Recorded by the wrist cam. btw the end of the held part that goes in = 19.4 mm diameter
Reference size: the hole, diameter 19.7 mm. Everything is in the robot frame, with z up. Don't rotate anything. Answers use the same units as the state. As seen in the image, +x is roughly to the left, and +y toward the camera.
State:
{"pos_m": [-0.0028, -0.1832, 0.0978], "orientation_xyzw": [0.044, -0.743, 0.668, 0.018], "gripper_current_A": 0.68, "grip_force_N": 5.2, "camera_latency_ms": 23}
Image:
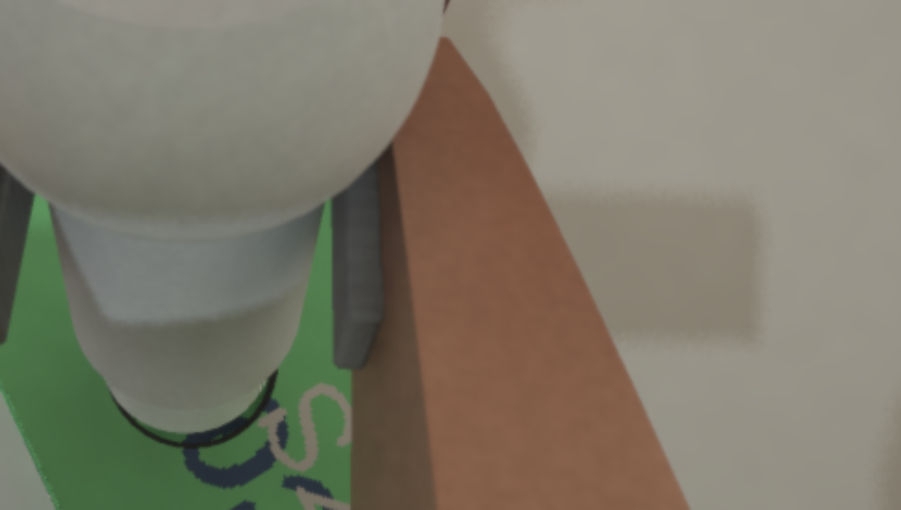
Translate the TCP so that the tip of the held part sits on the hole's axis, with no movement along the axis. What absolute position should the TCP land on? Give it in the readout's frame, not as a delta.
[-0.0039, -0.1850, 0.0978]
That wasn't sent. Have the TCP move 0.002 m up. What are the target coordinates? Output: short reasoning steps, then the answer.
Now at [-0.0028, -0.1832, 0.0978]
Move by [0.0000, 0.0000, 0.0020]
x: -0.0028 + 0.0000 = -0.0028
y: -0.1832 + 0.0000 = -0.1832
z: 0.0978 + 0.0020 = 0.0998
Answer: [-0.0028, -0.1832, 0.0998]
